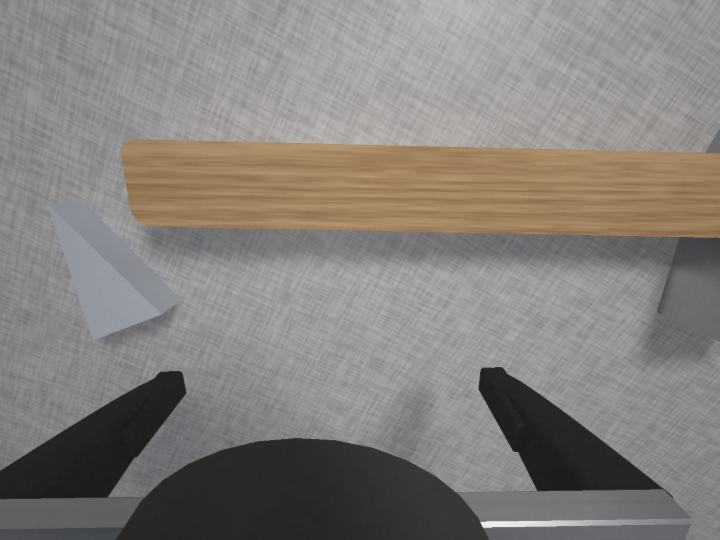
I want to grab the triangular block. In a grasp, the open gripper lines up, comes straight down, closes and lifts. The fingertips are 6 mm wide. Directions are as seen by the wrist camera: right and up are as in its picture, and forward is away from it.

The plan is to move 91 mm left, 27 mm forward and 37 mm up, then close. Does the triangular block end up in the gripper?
Yes

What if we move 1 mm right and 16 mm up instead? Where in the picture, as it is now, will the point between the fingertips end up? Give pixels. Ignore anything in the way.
(335, 329)

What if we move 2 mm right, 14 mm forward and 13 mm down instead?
(339, 402)

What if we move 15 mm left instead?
(286, 380)

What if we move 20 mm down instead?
(332, 442)

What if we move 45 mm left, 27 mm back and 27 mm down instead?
(139, 526)

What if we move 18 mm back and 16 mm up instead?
(326, 342)
